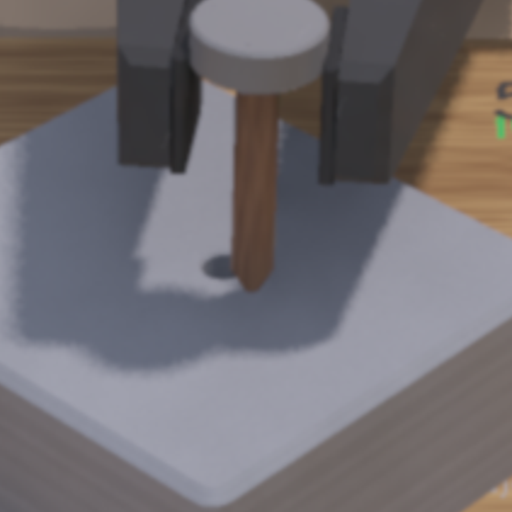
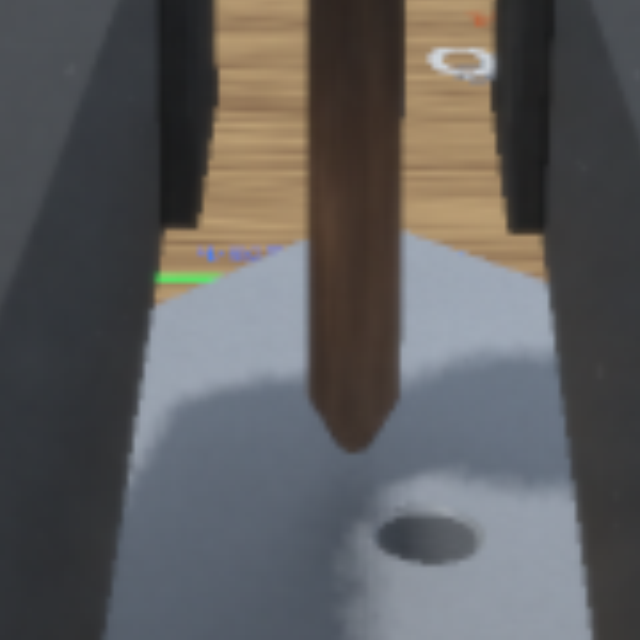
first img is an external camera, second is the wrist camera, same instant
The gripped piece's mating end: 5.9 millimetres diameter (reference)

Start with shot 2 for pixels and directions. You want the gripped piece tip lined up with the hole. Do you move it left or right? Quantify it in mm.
right, 4.9 mm

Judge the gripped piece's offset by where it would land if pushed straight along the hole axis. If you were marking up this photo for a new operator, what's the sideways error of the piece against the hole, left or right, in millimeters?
Left, 4.9 mm

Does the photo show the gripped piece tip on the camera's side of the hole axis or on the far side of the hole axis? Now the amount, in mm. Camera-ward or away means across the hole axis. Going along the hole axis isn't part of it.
far side, 7.4 mm

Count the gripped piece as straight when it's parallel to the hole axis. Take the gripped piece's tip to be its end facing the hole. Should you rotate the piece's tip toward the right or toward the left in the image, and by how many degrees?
Toward the left, 2°

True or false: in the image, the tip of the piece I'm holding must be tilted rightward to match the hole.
False
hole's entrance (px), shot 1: [224, 265]
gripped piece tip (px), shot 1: [251, 288]
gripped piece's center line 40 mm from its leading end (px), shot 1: [259, 34]
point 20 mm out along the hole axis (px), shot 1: [220, 143]
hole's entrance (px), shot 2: [428, 533]
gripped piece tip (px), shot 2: [353, 444]
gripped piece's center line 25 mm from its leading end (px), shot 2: [355, 75]
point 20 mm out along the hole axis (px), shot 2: [446, 229]
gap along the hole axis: 1.7 mm
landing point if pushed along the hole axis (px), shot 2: [352, 468]
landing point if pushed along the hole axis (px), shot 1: [251, 298]

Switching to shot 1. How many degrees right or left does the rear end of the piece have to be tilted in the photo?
2° left.

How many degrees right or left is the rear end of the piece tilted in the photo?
2° right.
